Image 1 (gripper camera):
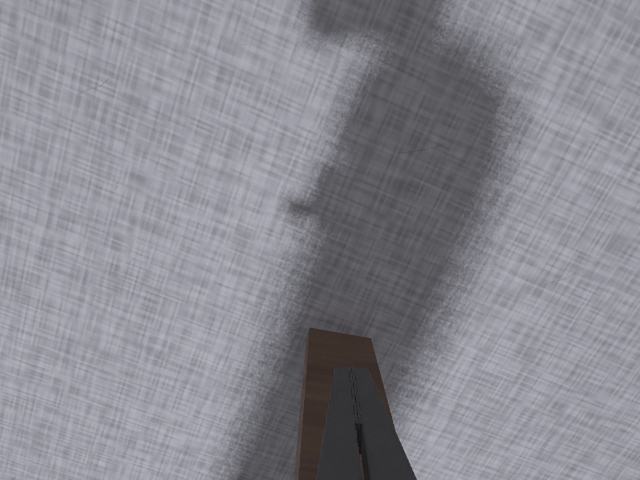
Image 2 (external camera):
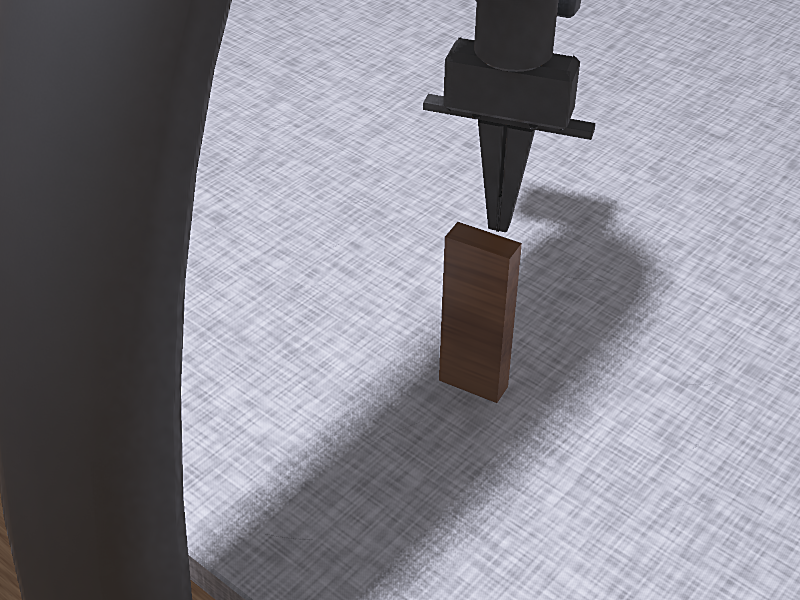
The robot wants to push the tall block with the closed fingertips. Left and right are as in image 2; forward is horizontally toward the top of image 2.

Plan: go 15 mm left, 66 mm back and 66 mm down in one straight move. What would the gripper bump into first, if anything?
The tall block
